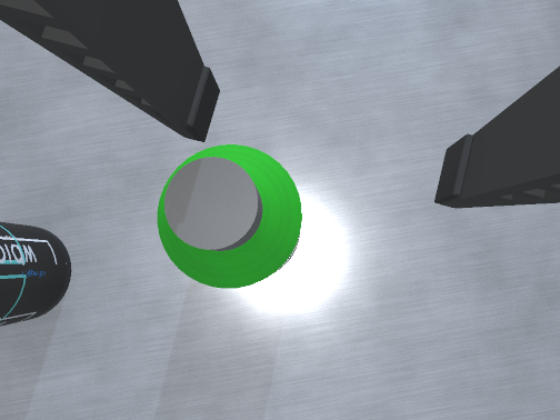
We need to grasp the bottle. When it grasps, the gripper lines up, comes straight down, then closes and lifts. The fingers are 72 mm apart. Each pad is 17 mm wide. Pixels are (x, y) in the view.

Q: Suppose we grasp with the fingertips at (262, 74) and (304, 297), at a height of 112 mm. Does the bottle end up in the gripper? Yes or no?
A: No
